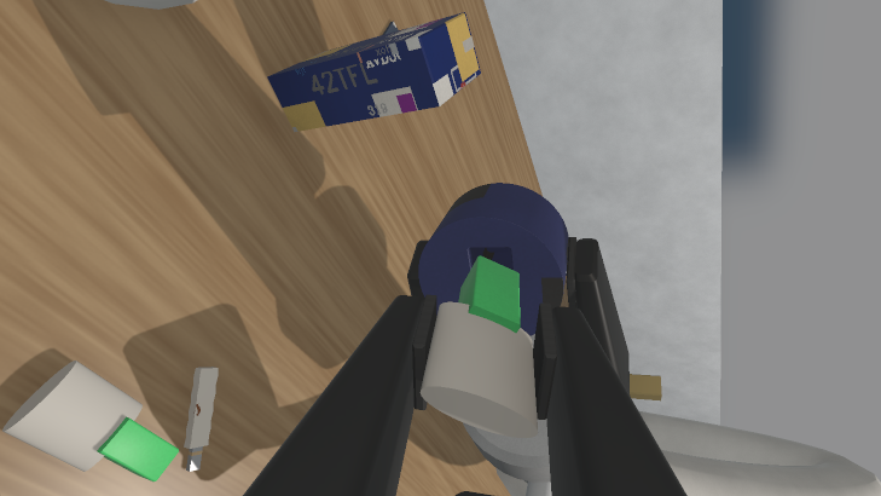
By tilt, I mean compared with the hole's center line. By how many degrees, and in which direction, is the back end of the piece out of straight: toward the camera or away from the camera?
4°, toward the camera

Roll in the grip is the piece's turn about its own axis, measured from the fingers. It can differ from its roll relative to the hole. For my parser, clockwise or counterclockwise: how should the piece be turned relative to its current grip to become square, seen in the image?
counterclockwise

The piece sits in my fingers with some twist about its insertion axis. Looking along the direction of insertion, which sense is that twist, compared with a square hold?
Clockwise

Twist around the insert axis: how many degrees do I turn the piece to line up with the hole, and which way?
33°, counterclockwise

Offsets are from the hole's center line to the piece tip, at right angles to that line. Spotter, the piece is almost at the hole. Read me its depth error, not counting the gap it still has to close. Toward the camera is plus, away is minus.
+2.3 mm

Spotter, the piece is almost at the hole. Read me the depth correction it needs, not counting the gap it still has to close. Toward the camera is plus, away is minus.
-2.3 mm

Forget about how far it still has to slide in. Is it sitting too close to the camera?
Yes

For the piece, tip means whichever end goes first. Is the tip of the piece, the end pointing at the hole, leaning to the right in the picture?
No

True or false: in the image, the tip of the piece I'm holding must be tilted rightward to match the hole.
True

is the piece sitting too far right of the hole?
yes

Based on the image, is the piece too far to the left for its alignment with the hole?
No

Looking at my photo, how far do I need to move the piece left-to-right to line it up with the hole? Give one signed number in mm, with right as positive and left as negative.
-0.9 mm
